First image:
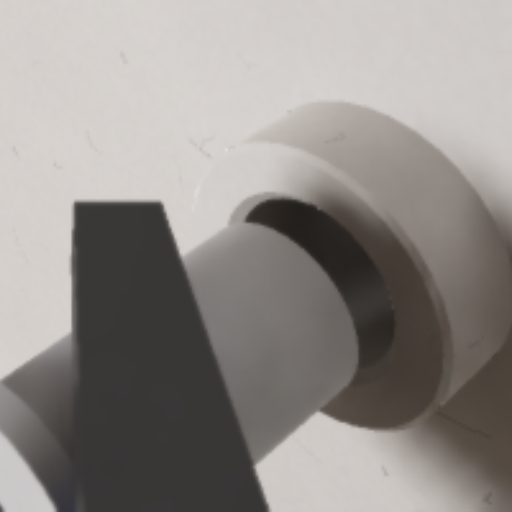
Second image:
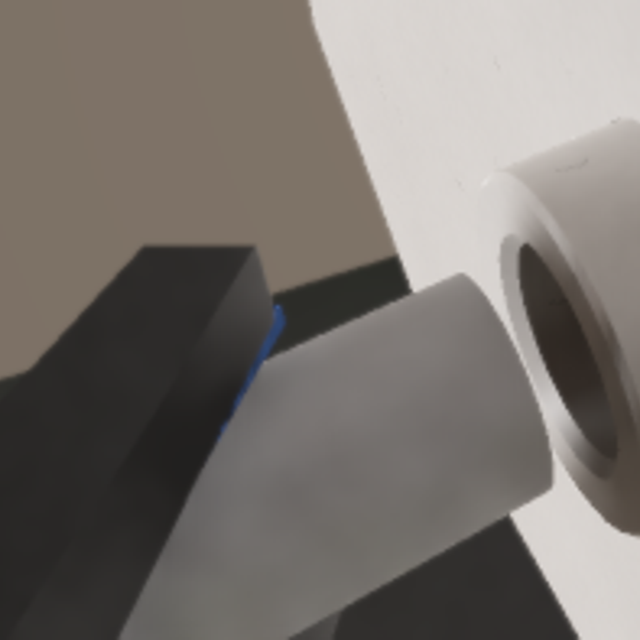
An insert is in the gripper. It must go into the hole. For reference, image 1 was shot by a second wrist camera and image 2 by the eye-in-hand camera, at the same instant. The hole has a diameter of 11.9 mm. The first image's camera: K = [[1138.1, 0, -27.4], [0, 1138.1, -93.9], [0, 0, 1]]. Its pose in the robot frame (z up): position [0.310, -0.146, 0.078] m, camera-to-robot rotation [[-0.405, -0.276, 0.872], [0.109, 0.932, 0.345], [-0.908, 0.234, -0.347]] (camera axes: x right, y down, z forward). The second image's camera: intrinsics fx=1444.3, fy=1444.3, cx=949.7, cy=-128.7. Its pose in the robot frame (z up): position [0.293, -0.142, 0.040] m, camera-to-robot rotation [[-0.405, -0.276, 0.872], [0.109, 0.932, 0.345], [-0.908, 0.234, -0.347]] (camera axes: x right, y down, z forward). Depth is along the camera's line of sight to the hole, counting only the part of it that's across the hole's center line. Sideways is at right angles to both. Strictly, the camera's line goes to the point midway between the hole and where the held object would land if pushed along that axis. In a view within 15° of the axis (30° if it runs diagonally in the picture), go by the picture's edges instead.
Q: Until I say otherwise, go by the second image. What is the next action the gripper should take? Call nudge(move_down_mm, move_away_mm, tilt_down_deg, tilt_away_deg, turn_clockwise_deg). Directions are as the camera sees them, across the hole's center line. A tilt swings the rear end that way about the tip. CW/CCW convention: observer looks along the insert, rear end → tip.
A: nudge(0.1, 0.0, 0, 0, 0)
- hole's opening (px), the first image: (306, 288)
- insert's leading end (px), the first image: (278, 308)
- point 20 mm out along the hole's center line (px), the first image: (83, 459)
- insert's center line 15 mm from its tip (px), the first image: (110, 437)
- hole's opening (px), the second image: (555, 356)
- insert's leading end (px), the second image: (501, 381)
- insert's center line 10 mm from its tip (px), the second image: (295, 486)
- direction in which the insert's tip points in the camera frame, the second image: [0.78, -0.28, 0.56]
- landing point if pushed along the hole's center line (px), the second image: (555, 354)
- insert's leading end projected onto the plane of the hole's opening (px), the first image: (306, 286)
